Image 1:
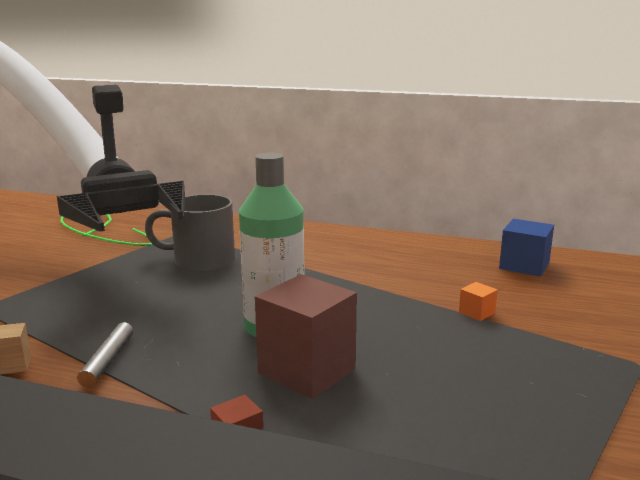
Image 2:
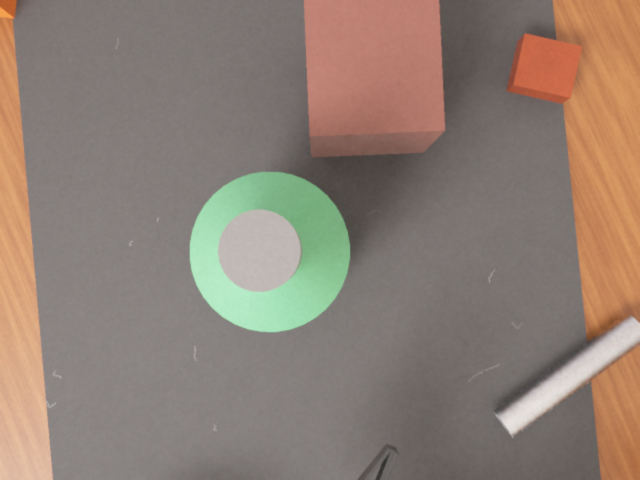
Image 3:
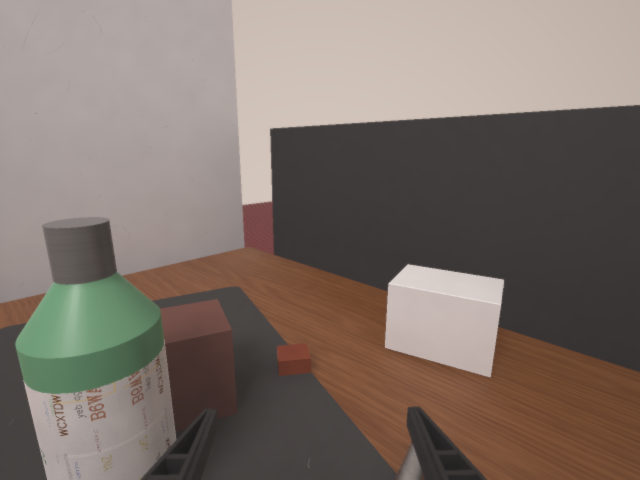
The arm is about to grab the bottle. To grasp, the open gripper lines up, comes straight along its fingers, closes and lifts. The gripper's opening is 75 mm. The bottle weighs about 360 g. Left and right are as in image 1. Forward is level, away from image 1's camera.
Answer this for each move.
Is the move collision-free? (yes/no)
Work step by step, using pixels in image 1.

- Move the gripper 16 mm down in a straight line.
Path of the gripper's tip: (142, 221) to (143, 236)
Height above the table: 119 mm to 103 mm
Nothing is in the way.
Answer: yes
